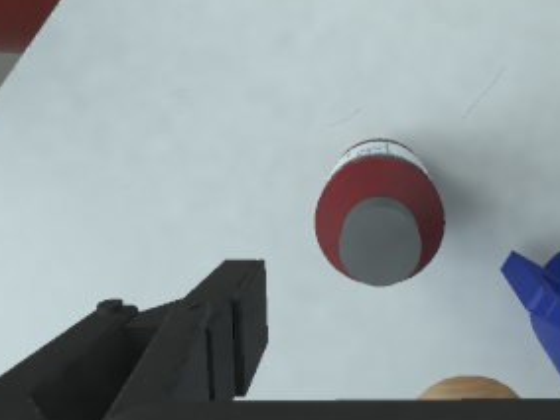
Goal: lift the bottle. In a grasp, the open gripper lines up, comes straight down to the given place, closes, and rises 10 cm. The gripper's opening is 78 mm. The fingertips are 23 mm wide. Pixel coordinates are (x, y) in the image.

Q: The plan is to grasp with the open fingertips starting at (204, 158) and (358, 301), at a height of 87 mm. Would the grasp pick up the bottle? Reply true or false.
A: false
